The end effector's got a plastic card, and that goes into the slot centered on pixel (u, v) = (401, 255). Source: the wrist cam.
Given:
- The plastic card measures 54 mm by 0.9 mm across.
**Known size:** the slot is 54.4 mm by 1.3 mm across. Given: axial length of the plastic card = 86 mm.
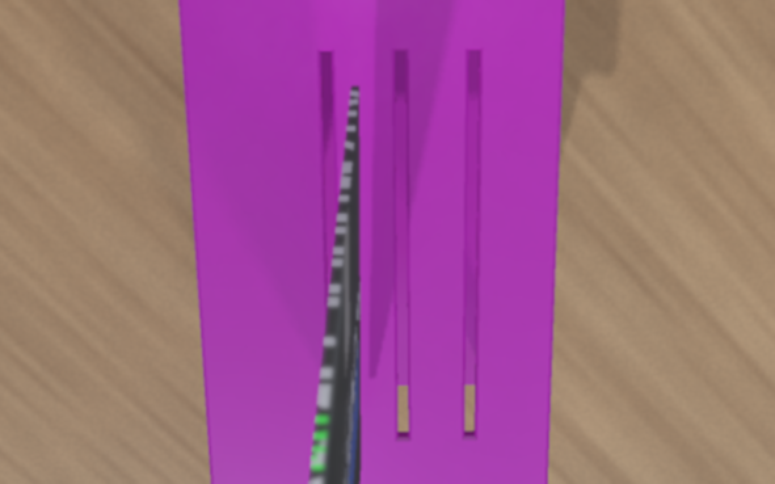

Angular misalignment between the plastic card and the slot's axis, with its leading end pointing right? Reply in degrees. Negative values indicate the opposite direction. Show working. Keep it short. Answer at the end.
Leading end at [356, 288]
30 mm back along its center line: [343, 454]
If it were straight, that would be at [348, 437]
The difference has a component of 4.9 px left
At about 9.93 px/mm, that's 4.9 / 9.93 = 0.5 mm
Its rear end leans asin(0.5 / 30) = 1° that way, so its leading end points right
Answer: 1
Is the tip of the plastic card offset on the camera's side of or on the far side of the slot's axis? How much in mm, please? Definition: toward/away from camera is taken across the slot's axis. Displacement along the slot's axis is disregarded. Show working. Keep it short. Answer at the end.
Leading end at [356, 288], slot at [401, 255]
Gap along the axis ≈ 7.7 mm
Pushed straight in, it lands at [358, 257]
Its miss has a component of 1.8 px away from the camera
Scale that way ≈ 7.1 px/mm
Offset = 1.8 / 7.1 = 0.3 mm
Answer: far side, 0.3 mm
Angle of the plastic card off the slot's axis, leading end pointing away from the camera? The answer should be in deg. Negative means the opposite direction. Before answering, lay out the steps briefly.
If it were straight, the plastic card would be seen about 30° from end-on
It's seen about 34° from end-on
Its rear end leans 34 - 30 = 4° away from the camera, so its leading end points towards the camera
Answer: -4
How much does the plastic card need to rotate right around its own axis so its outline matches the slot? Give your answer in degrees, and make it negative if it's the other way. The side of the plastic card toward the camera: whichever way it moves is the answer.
-1
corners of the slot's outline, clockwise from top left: [394, 59], [405, 59], [408, 432], [398, 432]
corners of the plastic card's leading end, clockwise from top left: [351, 96], [359, 96], [361, 457], [354, 457]
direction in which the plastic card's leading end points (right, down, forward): [-0.02, -0.44, 0.90]
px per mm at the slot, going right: 8.0
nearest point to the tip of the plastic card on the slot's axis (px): [401, 287]
